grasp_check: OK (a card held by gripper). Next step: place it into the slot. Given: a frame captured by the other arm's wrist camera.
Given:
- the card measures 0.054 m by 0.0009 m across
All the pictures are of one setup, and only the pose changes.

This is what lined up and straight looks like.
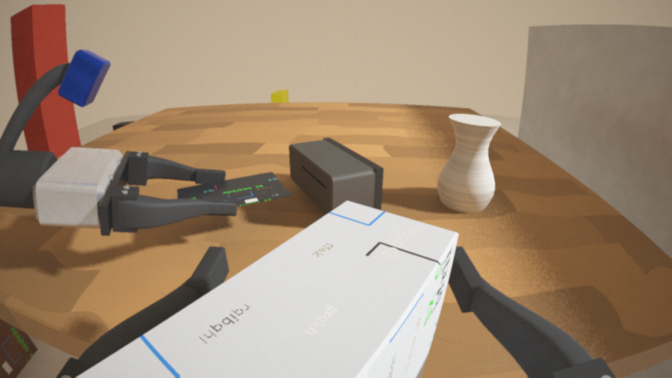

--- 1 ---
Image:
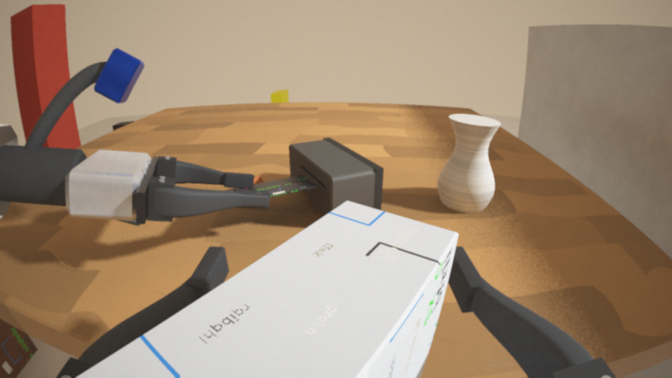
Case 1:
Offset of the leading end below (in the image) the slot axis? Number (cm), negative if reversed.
+0.22
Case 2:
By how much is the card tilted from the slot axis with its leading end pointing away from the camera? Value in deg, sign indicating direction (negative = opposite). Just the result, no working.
-7
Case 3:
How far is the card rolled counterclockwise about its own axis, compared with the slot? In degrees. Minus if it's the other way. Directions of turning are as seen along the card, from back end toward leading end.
+12
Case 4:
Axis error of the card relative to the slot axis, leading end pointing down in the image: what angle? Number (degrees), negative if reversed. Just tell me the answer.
-1
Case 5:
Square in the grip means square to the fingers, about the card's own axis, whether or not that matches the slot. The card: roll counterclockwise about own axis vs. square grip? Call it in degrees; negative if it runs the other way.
+6
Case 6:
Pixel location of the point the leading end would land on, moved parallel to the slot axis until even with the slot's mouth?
(313, 179)

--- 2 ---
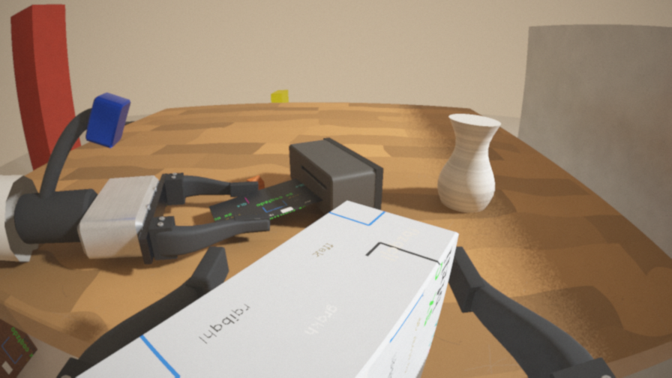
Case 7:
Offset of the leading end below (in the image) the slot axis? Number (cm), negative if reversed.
+0.91
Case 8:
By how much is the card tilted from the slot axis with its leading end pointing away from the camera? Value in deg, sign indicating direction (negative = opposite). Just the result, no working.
+1
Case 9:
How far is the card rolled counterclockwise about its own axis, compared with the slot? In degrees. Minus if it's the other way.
0
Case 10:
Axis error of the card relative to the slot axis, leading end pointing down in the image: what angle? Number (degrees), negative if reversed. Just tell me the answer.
-7
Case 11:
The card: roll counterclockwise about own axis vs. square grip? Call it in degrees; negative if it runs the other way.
0
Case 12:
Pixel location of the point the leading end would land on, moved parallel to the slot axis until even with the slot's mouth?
(311, 188)

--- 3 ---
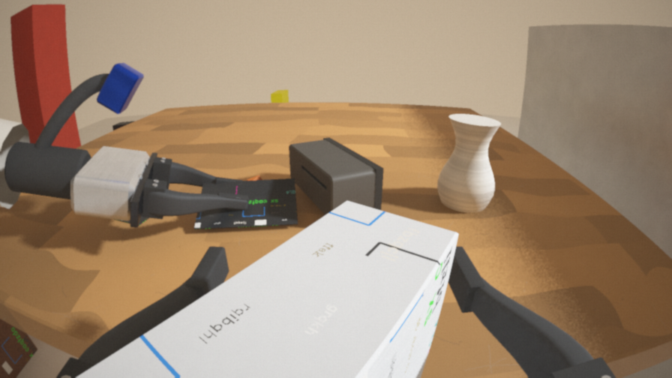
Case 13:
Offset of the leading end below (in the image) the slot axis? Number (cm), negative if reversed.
+1.65
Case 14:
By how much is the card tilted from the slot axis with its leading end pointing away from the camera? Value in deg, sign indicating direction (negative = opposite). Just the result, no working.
-15
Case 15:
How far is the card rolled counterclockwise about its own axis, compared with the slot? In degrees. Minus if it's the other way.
-21
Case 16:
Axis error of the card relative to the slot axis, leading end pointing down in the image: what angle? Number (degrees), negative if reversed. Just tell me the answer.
+8
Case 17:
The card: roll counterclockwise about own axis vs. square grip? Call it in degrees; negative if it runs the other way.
-21
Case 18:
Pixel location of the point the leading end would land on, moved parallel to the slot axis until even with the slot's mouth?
(313, 196)
